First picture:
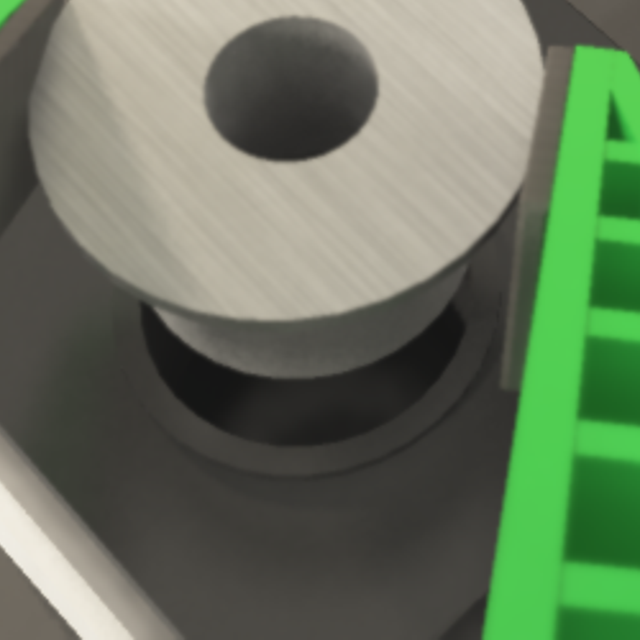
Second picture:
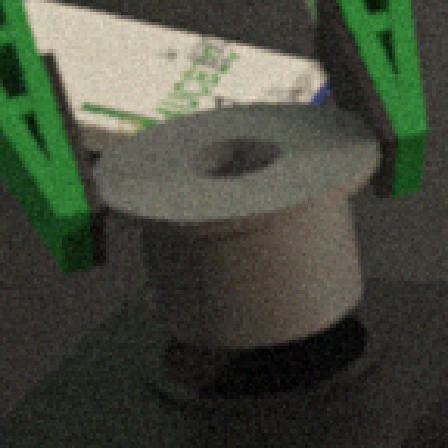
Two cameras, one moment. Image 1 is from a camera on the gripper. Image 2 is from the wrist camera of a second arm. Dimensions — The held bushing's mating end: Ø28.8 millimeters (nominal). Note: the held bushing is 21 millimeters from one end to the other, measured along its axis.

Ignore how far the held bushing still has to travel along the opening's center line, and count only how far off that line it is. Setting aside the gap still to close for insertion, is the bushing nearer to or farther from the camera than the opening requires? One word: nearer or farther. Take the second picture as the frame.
nearer
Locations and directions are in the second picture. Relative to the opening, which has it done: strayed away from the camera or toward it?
toward
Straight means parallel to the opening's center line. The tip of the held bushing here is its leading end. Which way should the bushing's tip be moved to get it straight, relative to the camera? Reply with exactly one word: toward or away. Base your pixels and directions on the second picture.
toward
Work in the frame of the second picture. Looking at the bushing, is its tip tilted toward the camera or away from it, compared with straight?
away
